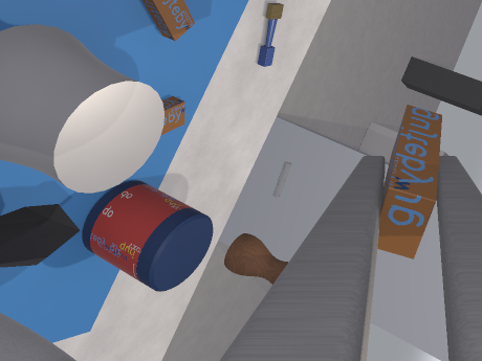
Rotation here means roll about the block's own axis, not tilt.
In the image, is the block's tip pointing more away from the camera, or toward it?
Away
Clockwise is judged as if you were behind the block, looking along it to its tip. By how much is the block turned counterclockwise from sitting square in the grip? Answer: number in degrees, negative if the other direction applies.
-16
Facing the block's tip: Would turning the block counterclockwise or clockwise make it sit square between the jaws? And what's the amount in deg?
16 degrees clockwise
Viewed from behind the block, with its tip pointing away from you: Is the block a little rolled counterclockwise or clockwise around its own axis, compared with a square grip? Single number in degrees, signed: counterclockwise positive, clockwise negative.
-16
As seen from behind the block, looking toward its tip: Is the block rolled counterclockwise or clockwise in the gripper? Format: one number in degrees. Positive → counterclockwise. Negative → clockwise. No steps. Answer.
-16
